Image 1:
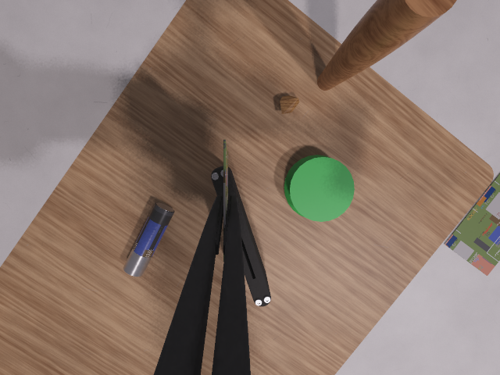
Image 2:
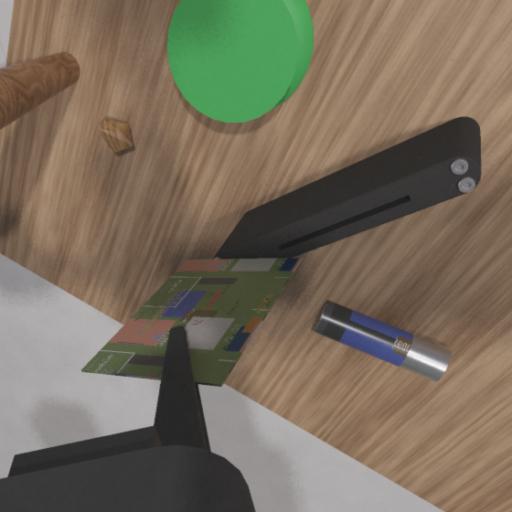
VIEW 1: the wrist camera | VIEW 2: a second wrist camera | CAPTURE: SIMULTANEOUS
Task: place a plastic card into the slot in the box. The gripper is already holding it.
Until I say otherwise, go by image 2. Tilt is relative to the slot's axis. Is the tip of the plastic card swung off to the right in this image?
Yes.
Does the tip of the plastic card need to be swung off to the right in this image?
No.
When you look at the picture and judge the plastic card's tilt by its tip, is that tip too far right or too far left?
The tip is too far right.
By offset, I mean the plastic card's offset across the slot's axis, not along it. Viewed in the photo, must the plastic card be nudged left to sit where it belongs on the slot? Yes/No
No
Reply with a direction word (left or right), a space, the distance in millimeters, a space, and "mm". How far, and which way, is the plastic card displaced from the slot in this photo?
left 29.1 mm
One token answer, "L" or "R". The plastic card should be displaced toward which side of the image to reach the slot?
R
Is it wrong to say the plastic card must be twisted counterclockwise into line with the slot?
No
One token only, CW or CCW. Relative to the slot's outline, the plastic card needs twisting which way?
CCW
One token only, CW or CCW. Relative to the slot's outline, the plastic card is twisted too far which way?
CW
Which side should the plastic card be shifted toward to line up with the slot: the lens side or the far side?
the lens side
